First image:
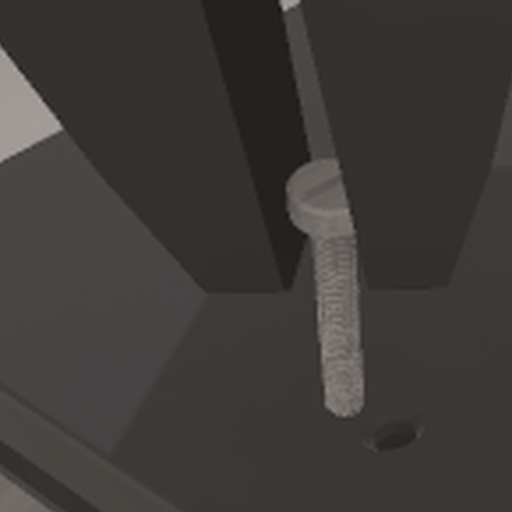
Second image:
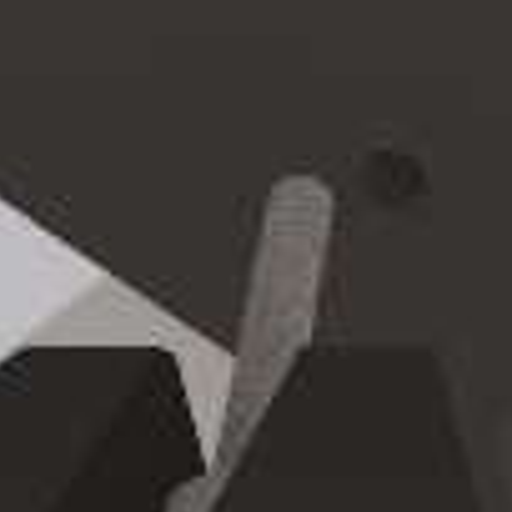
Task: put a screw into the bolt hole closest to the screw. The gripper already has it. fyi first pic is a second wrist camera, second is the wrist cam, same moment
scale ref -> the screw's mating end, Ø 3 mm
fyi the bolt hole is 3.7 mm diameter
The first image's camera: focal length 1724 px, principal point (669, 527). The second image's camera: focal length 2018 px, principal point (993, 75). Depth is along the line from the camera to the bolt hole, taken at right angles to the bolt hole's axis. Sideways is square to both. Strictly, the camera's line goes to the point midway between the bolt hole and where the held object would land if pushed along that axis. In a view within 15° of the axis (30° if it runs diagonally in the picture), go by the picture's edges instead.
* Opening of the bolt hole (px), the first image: (392, 429)
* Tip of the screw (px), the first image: (344, 402)
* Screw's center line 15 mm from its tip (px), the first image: (334, 258)
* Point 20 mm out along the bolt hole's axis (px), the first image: (323, 207)
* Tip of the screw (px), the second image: (302, 198)
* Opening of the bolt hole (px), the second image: (387, 185)
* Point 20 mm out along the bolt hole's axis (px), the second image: (212, 451)
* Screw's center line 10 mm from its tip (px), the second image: (273, 348)
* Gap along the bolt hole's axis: 2.5 mm
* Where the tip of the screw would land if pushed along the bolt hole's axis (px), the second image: (321, 171)
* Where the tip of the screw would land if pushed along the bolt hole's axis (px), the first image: (353, 427)

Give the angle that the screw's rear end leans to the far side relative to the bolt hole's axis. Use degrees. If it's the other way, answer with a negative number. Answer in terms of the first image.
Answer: -13

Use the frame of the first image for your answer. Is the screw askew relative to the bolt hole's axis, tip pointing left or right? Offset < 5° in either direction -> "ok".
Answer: Left

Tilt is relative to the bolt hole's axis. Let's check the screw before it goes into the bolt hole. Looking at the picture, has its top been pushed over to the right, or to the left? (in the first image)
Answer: Right

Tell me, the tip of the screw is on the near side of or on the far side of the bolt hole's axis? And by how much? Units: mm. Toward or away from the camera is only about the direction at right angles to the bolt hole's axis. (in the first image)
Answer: Far side, 1.7 mm

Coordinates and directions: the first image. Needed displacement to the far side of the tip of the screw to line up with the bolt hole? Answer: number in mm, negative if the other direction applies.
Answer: -1.7
